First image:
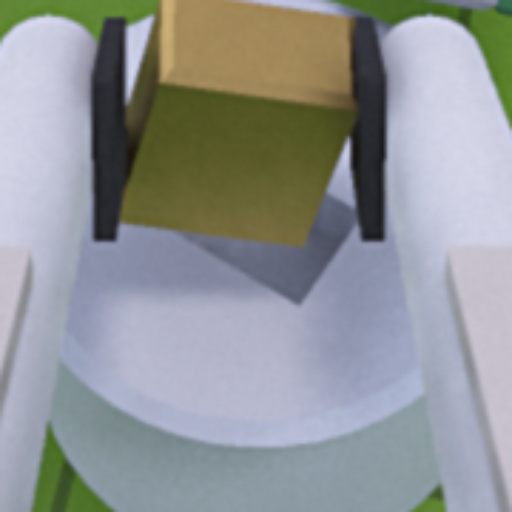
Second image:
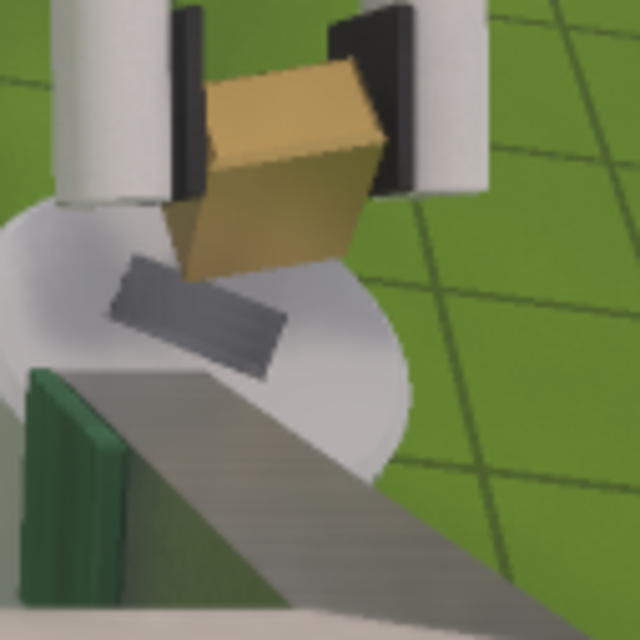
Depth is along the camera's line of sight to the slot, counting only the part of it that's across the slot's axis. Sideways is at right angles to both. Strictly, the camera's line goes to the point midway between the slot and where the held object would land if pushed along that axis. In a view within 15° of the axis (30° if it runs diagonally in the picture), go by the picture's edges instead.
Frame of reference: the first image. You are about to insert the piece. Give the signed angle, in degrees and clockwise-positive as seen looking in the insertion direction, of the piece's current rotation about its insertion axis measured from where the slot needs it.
-33°
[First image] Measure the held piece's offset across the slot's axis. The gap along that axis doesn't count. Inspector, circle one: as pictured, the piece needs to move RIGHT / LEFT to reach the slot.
Right
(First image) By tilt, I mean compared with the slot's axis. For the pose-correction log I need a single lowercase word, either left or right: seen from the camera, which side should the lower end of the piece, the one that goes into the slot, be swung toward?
right
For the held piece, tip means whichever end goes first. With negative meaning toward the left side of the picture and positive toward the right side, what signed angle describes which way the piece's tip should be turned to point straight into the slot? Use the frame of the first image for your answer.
+14°
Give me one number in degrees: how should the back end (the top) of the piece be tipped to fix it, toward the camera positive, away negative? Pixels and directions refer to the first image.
+8°
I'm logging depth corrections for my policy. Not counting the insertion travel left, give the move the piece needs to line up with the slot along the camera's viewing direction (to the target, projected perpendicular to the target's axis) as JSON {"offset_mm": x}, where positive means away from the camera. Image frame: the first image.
{"offset_mm": 2.7}
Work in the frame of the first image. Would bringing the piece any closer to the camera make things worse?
Yes
